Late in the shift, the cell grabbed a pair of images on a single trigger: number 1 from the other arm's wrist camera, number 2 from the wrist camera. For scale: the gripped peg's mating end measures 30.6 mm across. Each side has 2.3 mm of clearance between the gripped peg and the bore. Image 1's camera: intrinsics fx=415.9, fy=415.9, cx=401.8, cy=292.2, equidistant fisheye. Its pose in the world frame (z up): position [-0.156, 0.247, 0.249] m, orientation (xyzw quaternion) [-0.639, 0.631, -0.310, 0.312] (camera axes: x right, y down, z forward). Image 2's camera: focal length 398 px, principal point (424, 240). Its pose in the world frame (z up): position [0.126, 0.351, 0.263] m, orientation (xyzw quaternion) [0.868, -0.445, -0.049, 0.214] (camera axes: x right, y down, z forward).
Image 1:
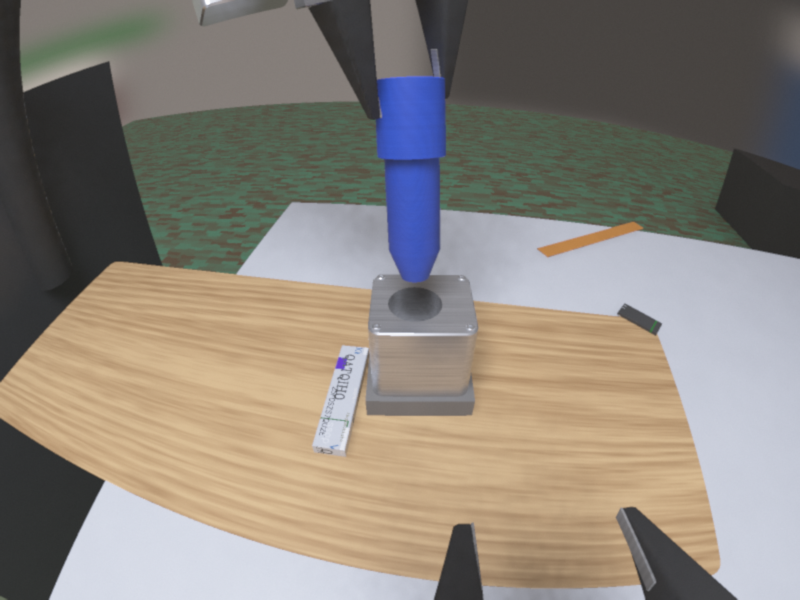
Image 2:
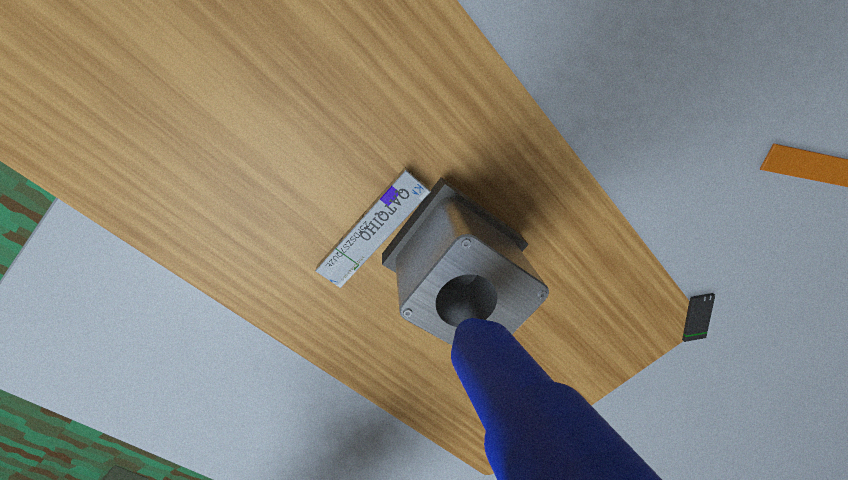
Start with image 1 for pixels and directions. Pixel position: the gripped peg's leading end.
(415, 276)

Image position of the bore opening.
(415, 303)

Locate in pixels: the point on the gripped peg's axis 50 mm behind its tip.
(413, 195)

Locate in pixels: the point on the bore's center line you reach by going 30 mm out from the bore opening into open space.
(416, 265)

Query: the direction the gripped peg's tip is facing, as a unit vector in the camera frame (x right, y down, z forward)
[0.04, 0.90, 0.43]

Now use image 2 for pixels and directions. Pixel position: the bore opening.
(466, 301)

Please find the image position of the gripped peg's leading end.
(470, 333)

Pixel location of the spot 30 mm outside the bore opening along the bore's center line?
(478, 335)

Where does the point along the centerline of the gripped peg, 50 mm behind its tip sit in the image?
(510, 391)

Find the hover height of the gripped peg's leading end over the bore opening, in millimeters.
24.3 mm

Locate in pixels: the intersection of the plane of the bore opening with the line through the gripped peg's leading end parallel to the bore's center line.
(461, 306)

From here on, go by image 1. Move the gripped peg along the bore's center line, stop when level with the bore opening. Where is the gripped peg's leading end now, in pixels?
(414, 307)

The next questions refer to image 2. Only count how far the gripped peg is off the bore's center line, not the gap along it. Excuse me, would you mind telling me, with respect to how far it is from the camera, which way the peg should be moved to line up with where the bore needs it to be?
Nearer the camera

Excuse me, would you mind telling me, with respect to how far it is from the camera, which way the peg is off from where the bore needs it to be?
Too far from the camera

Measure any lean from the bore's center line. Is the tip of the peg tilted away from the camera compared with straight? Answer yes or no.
yes

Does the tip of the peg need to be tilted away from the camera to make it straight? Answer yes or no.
no

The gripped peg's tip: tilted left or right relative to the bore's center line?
left
